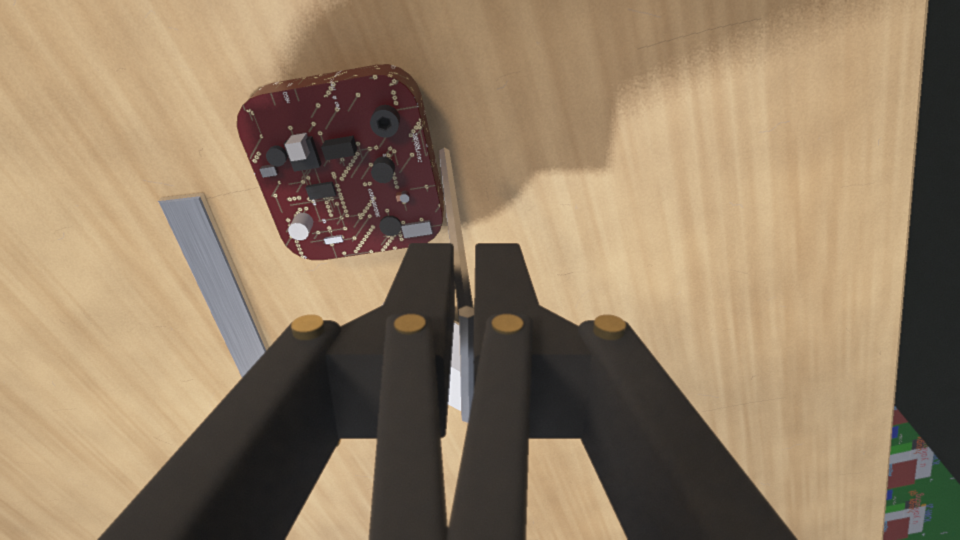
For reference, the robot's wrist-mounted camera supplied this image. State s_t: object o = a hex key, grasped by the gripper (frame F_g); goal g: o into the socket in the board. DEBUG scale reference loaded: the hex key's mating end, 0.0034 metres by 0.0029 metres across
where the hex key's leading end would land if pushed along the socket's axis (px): (445, 141)
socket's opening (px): (384, 123)
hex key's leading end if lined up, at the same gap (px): (380, 134)
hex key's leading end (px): (444, 152)
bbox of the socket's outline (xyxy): [377, 117, 390, 130]
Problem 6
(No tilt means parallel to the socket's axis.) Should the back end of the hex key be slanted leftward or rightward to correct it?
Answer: It should be slanted leftward.
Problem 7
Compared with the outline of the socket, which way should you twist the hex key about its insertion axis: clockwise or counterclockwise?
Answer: Twist it counterclockwise.
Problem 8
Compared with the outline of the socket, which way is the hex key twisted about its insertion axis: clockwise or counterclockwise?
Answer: It's twisted clockwise.
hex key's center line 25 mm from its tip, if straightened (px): (440, 190)
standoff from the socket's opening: 8.9 mm
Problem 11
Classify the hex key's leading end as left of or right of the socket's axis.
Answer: right
